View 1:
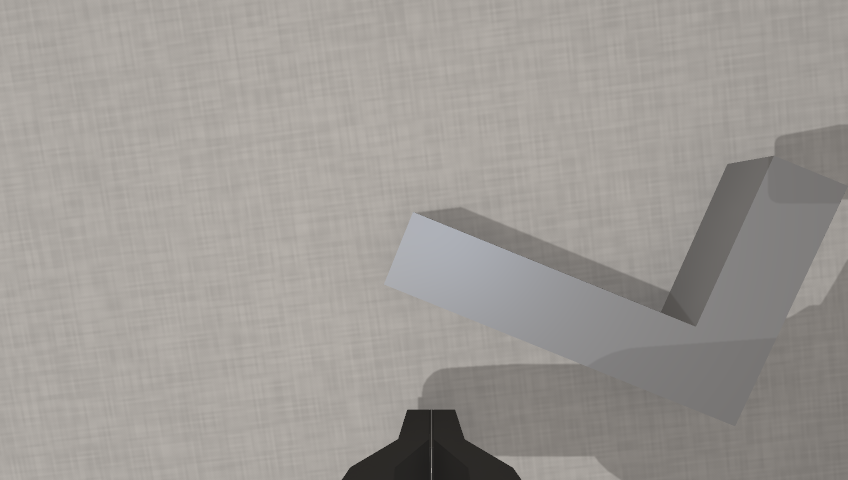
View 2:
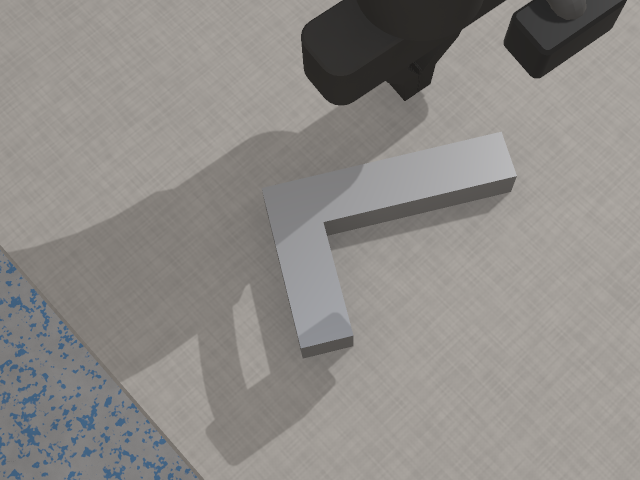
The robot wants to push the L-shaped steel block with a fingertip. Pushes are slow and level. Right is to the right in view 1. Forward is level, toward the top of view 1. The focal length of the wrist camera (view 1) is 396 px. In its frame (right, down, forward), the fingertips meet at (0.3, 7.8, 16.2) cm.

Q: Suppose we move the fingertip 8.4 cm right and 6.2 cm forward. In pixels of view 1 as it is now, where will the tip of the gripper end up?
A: (642, 281)

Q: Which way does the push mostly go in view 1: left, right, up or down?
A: right

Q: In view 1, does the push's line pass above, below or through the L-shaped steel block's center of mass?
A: Through it

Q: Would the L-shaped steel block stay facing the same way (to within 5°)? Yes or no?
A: Yes
